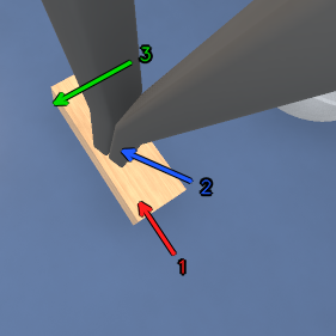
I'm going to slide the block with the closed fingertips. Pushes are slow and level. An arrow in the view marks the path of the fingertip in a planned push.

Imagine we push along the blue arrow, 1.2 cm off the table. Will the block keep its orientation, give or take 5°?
No
